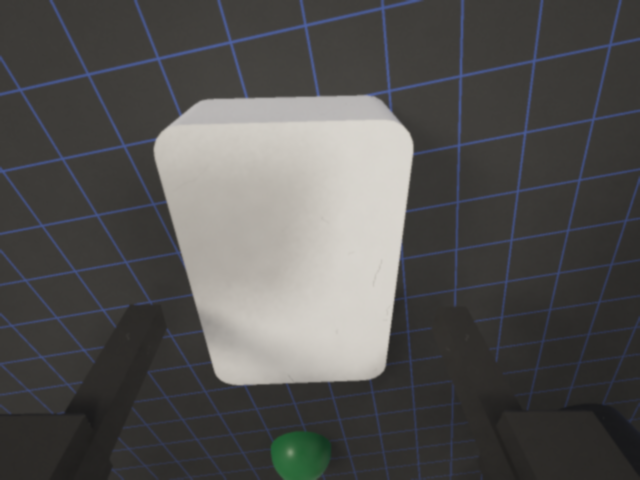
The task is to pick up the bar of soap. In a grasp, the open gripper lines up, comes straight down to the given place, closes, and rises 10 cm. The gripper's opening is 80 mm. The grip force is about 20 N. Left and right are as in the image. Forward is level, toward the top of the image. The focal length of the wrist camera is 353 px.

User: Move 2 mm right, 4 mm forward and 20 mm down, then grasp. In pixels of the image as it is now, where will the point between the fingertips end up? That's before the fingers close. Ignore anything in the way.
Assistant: [307, 262]

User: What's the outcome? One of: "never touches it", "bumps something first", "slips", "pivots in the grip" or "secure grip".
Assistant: secure grip

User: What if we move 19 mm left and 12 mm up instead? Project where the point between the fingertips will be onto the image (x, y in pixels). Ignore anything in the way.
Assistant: [230, 346]

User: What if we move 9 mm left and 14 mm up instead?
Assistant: [268, 350]

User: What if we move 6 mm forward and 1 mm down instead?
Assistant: [299, 294]

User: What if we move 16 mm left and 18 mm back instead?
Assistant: [254, 352]

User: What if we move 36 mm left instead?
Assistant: [181, 315]

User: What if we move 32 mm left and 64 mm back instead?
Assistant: [225, 431]

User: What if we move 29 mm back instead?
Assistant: [304, 372]
